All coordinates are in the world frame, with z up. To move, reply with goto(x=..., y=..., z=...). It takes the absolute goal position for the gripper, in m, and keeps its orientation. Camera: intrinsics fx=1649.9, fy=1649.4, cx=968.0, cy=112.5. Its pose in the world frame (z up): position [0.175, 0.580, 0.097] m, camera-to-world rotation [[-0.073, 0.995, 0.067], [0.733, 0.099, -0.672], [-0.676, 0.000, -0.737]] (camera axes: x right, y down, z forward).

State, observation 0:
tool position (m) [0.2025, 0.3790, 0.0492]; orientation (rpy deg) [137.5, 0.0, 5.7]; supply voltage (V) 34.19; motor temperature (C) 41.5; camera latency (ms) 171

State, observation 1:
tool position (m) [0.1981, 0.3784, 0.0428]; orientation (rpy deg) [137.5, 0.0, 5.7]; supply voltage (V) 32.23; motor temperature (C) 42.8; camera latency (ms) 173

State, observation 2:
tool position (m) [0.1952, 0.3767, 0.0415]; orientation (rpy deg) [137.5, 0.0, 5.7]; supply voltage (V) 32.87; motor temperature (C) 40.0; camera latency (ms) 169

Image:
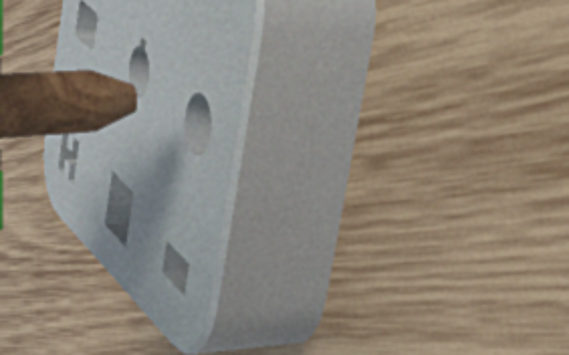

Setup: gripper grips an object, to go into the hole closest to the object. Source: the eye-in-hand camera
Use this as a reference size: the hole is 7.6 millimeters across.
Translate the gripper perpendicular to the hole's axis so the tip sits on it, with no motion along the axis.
goto(x=0.1982, y=0.3769, z=0.0415)
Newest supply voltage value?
32.87 V
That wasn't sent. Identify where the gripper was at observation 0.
[0.2025, 0.3790, 0.0492]
